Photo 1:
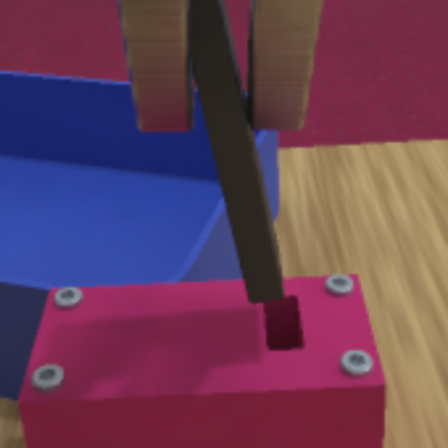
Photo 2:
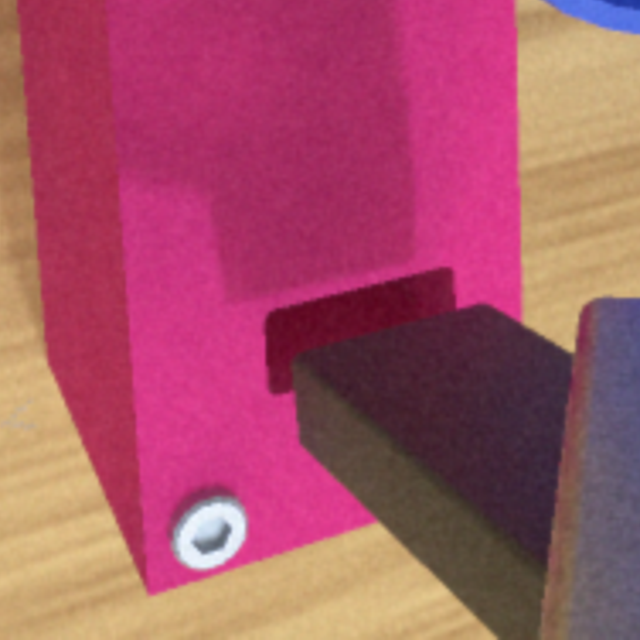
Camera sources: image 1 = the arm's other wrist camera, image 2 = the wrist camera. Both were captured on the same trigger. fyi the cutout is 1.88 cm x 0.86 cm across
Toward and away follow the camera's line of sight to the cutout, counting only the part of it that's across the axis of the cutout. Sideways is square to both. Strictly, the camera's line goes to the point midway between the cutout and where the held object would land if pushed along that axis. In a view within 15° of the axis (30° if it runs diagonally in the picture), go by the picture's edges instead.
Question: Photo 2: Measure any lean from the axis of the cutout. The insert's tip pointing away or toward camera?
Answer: away

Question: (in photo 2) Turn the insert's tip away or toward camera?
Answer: toward

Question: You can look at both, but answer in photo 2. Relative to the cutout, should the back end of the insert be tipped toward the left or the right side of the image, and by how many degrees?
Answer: Toward the left side, 6 degrees

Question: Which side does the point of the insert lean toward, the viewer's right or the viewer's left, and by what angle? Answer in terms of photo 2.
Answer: The viewer's left, 6°

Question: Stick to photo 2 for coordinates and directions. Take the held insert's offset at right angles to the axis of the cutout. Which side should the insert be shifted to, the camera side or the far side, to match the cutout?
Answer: The far side, 4.7 mm.

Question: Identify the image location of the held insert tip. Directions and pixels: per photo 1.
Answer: (265, 279)

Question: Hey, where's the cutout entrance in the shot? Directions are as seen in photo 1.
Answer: (283, 321)

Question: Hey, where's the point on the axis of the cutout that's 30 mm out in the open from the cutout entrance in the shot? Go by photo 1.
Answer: (280, 213)

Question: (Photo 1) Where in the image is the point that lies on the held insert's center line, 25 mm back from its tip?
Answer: (243, 184)

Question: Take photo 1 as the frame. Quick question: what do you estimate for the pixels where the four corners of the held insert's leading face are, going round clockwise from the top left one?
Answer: (251, 260), (276, 255), (281, 299), (253, 304)

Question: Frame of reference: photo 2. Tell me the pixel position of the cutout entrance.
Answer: (363, 329)

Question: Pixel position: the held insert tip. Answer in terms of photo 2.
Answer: (392, 368)

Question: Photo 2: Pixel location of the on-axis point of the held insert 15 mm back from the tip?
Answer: (466, 424)

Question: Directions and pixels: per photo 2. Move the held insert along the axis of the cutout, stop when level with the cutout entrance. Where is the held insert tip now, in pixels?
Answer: (334, 298)

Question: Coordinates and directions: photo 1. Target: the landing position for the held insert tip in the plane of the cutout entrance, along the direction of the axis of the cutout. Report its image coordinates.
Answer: (267, 330)

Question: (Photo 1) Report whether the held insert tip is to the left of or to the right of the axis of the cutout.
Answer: Left

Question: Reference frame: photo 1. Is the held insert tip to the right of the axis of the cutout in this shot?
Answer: No
